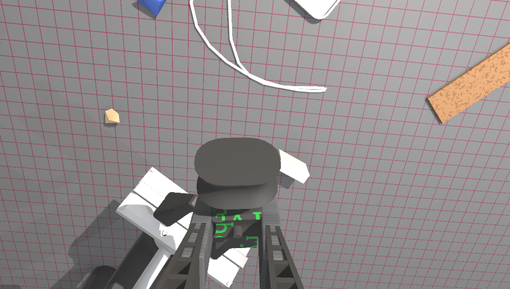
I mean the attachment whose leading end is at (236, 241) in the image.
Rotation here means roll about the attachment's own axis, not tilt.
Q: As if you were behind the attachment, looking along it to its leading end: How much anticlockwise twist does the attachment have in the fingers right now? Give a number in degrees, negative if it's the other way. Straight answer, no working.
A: 5
